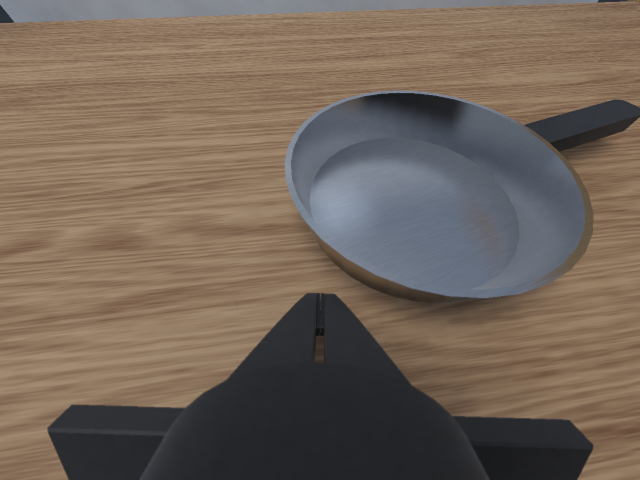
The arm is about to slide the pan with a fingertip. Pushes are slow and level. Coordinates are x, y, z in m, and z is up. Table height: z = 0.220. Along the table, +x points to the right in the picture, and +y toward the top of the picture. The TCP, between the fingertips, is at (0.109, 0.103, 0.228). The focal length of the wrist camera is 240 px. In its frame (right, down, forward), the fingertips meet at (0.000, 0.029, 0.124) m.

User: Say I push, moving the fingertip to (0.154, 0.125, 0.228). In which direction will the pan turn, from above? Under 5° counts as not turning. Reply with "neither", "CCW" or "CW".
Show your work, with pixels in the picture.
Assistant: The push goes from (320, 296) to (399, 258).
In the picture, it goes mostly right.
The center of mass is at (422, 187).
The push's line passes below the center of mass.
Pushing right, below the center of mass, turns it counterclockwise.
Answer: CCW
